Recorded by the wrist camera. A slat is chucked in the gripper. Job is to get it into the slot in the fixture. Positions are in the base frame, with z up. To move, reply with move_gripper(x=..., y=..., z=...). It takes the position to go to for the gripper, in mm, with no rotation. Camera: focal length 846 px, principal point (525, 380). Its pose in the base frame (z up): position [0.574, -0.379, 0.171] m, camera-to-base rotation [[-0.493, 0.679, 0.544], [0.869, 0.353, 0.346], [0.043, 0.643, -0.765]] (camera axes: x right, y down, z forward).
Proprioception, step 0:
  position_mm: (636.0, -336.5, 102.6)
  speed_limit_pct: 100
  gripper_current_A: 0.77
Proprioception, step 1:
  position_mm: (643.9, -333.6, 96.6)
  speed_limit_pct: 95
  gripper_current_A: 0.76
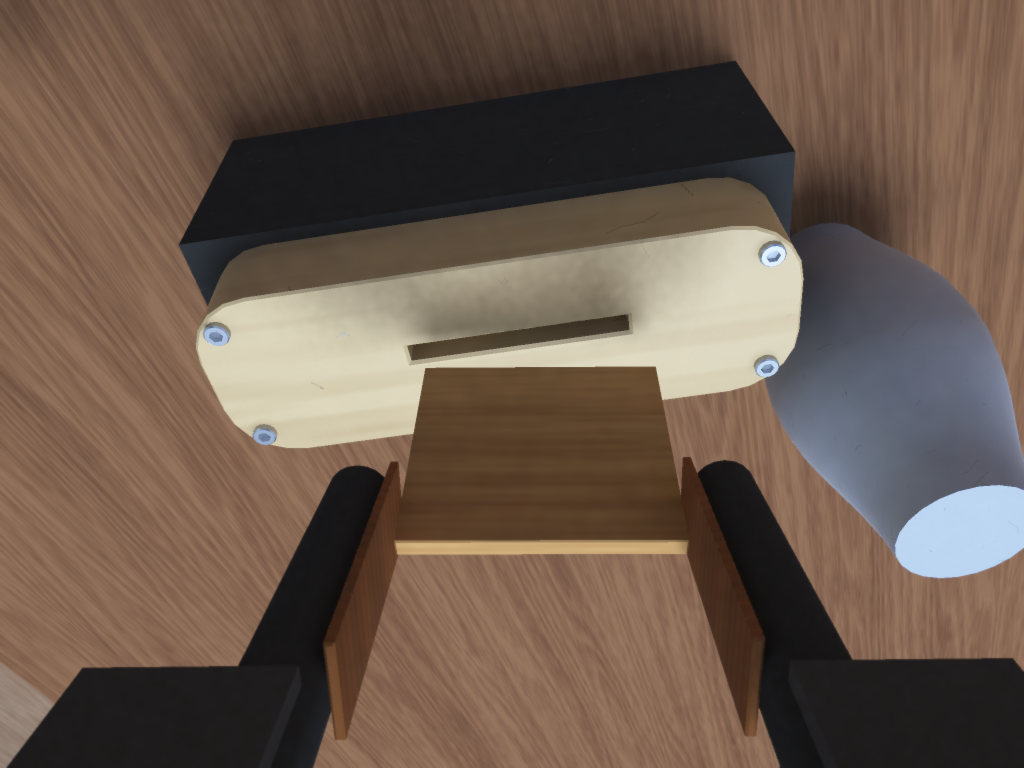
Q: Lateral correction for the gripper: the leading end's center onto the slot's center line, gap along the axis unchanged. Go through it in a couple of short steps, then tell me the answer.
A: Now at (643.9, -333.6, 96.6)
Move by (1.6, -2.8, 0.0)
x: 643.9 + 1.6 = 645.5
y: -333.6 - 2.8 = -336.4
z: 96.6 + 0.0 = 96.6
So: move_gripper(x=645.5, y=-336.4, z=96.6)

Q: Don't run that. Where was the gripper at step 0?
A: (636.0, -336.5, 102.6)

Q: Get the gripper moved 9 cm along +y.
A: move_gripper(x=643.9, y=-243.6, z=96.6)
